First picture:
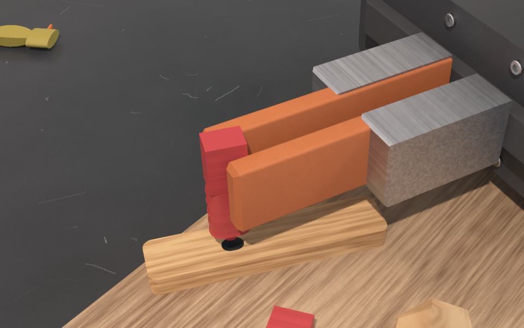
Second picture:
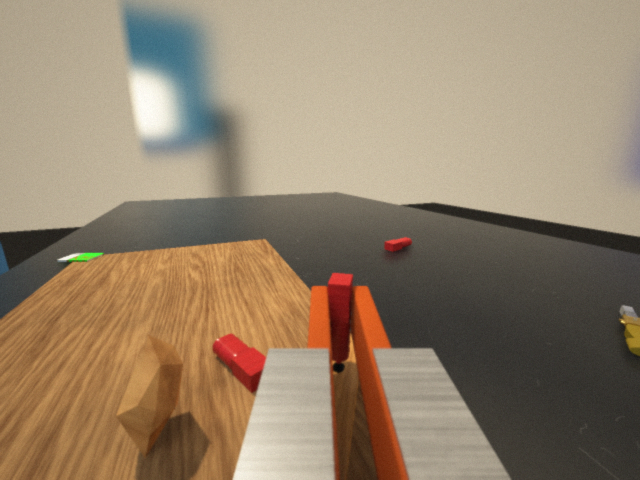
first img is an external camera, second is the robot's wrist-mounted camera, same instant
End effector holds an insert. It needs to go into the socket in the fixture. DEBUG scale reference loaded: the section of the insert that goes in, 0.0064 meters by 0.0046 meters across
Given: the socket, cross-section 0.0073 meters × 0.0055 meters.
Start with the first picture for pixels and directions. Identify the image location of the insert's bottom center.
[230, 237]

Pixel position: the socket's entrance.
[232, 244]

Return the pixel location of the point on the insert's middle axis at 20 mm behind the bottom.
[227, 193]

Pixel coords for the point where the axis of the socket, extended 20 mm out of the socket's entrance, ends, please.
[229, 200]

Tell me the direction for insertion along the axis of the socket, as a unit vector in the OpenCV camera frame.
[0.03, 0.75, 0.66]

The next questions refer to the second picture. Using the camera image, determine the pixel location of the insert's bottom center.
[339, 361]

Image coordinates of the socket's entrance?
[338, 367]

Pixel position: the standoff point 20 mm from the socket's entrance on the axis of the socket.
[339, 330]

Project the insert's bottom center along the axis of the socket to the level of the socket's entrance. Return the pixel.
[338, 366]

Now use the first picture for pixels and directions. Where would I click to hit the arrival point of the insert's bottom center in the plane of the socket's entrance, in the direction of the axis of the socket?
[231, 243]

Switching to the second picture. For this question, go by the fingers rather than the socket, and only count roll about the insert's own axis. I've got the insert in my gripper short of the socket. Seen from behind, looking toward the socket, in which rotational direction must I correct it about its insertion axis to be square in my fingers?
Counter-clockwise

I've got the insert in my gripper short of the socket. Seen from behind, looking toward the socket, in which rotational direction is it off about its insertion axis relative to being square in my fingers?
Clockwise

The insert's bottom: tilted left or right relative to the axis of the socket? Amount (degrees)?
0.1 deg left

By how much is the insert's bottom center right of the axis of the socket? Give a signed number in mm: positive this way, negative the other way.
0.2

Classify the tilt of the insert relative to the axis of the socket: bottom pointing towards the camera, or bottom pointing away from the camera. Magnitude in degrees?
0.0 deg
